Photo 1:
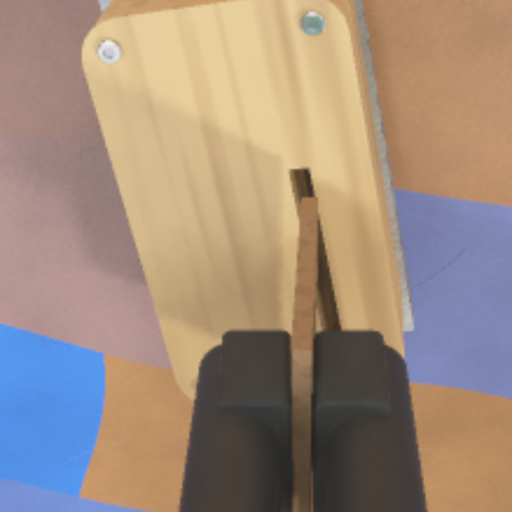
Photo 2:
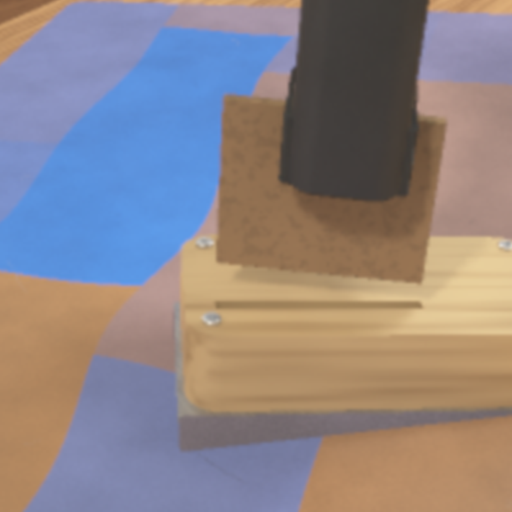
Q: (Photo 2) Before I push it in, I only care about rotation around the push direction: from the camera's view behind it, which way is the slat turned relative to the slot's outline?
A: Clockwise
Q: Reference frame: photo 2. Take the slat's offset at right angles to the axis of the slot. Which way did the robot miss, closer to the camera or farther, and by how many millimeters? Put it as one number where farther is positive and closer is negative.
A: +2 mm
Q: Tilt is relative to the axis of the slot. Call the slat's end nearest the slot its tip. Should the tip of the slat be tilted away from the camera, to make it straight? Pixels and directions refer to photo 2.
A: No
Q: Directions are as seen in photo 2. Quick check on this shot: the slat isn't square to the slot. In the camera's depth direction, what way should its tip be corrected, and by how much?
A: Toward the camera, 2°
